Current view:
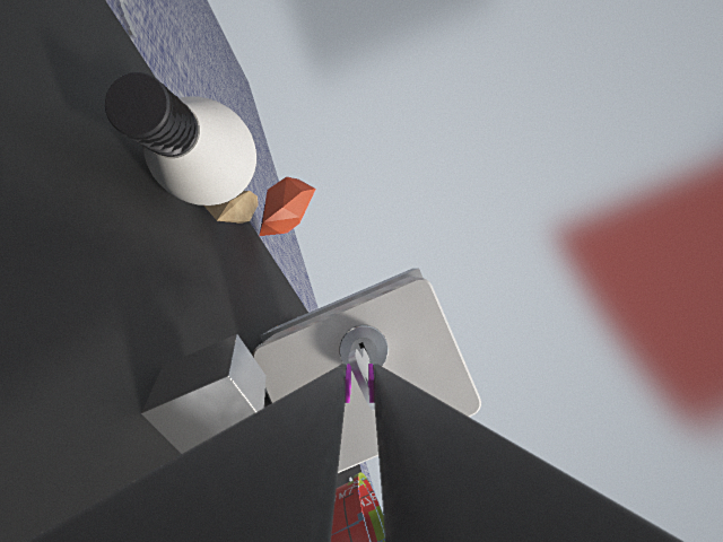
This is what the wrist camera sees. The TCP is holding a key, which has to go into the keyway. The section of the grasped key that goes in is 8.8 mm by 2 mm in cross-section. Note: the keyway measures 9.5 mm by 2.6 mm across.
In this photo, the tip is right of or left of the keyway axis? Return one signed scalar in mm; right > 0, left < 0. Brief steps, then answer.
Tip at (365, 355), keyway at (363, 350)
Gap along the axis ≈ 18.5 mm
Pushed straight in, it lands at (365, 347)
Its miss has a component of 1.6 px right
Scale that way ≈ 1.76 px/mm
Offset = 1.6 / 1.76 = 0.9 mm
=> 0.9

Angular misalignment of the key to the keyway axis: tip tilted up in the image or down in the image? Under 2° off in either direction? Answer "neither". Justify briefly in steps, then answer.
Tip at (365, 355)
50 mm back along its center line: (363, 384)
If it were straight, that would be at (367, 385)
The difference has a component of 1.3 px up in the image
At about 2.64 px/mm, that's 1.3 / 2.64 = 0.5 mm
Its rear end leans asin(0.5 / 50) = 1° that way, so its tip points down in the image
=> neither

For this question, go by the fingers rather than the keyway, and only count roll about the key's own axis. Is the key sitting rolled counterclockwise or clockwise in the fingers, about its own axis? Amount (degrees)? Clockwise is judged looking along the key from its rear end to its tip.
26° counterclockwise

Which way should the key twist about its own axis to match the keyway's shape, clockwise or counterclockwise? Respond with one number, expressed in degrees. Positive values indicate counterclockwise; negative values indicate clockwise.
-2

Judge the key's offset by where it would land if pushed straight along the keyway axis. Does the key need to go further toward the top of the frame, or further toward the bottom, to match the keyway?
Further toward the bottom

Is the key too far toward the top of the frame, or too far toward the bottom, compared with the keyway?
Too far toward the top

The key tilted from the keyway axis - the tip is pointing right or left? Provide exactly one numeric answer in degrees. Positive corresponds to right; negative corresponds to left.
1

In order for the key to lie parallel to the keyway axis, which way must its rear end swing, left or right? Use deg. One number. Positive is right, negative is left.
1
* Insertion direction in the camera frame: [0.00, 0.00, 1.00]
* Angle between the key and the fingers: 2°
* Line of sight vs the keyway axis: 12°
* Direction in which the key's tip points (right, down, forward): [0.03, 0.01, 1.00]
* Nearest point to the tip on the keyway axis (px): (364, 358)
